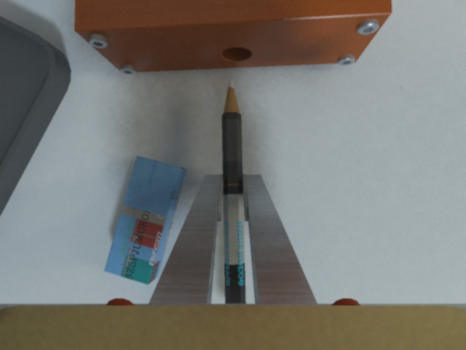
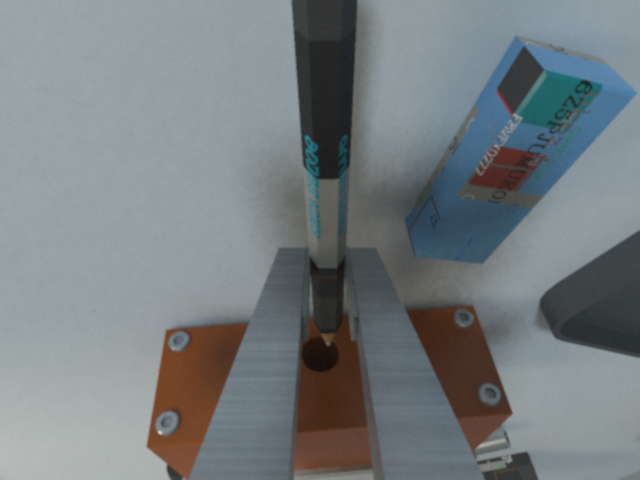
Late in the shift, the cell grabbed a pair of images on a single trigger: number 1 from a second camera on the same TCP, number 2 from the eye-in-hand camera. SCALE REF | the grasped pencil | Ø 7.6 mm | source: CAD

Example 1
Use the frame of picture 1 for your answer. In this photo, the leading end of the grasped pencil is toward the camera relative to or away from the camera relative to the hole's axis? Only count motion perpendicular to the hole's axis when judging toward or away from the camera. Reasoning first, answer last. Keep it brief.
Picture 1: leading end at [230, 79], hole at [236, 54]
Picture 2: leading end at [328, 344], hole at [320, 353]
Let g be the gap along the axis, d the offset away from picture 1's camera, and s the offset to the right in picture 1
s ≈ -2.4 mm
In picture 1 it looks 8.9 mm out along the axis: 0.91 g + 0.42 d = 8.9
In picture 2 it looks 2.6 mm out along the axis: 0.42 g + 0.91 d + 0.01 s = 2.6
Solving: g = 10.7 mm, d = -2.1 mm
Answer: Toward

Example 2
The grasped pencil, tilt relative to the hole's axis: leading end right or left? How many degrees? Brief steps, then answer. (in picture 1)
Leading end at [230, 79]
50 mm back along its center line: [233, 208]
If it were straight, that would be at [231, 207]
The difference has a component of 1.5 px right
At about 2.65 px/mm, that's 1.5 / 2.65 = 0.6 mm
Its tail end leans asin(0.6 / 50) = 1° that way, so its leading end points left
Answer: Left, 1°

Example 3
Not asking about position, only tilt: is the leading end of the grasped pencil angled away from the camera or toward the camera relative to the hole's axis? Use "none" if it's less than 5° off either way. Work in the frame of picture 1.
none
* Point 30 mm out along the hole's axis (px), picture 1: [237, 128]
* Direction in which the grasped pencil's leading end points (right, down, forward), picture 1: [-0.02, -0.99, 0.10]
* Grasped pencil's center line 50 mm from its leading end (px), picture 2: [327, 240]
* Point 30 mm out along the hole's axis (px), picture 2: [319, 303]
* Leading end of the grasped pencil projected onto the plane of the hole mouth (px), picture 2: [328, 359]
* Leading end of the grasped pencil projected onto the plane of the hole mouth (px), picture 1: [230, 52]
